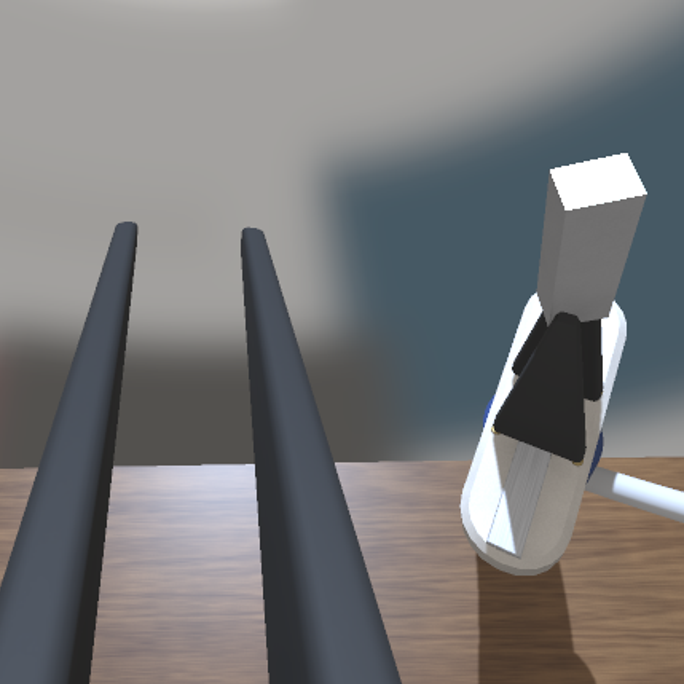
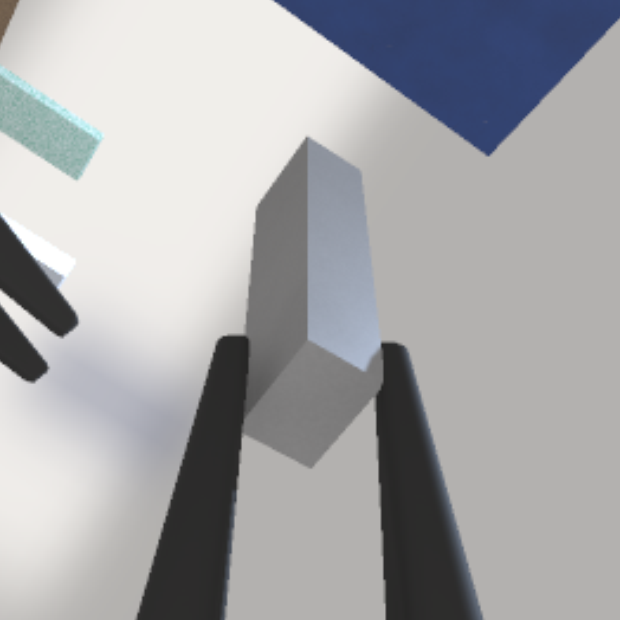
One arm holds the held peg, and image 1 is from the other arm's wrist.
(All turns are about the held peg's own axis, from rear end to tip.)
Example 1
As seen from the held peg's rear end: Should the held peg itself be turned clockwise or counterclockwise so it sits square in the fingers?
Counterclockwise

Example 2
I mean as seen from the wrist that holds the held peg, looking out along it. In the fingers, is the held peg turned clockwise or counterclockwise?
Clockwise

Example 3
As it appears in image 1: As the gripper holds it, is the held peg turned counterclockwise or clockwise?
Counterclockwise

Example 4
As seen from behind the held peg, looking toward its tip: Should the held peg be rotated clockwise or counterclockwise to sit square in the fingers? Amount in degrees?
31° counterclockwise
